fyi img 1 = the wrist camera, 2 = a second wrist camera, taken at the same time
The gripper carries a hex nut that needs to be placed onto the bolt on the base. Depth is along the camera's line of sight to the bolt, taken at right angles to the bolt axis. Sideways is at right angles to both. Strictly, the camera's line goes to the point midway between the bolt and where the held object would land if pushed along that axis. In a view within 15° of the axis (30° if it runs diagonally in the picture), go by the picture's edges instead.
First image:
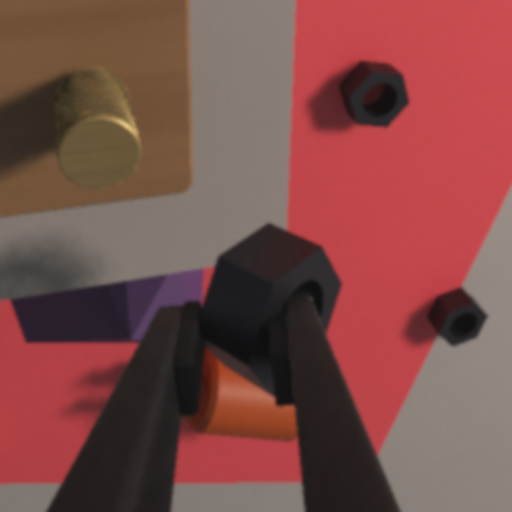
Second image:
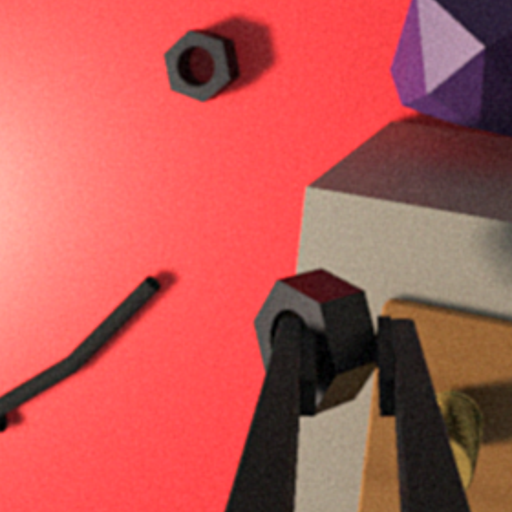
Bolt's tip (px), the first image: (100,154)
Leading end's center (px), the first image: (244,292)
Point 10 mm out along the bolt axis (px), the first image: (105,193)
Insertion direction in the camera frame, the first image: [-0.26, -0.38, 0.89]
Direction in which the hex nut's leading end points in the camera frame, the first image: [-0.76, -0.21, 0.62]
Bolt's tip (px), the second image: (439,468)
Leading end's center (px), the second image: (339,332)
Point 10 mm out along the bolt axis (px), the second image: (431,499)
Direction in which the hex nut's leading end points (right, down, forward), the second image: [0.74, -0.02, 0.67]
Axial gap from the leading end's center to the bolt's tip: 6.2 mm
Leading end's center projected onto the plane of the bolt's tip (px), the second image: (347,319)
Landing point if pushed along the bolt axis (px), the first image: (234,266)
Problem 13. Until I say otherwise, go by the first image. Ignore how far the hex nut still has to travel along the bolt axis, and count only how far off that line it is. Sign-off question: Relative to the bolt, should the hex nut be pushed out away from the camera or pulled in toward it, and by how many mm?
In toward the camera, 26.3 mm
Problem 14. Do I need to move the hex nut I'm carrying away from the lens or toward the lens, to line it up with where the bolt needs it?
I need to move it toward the lens.
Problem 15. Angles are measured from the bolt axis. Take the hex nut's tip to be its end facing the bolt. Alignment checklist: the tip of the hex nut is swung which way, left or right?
left
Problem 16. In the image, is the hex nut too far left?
No
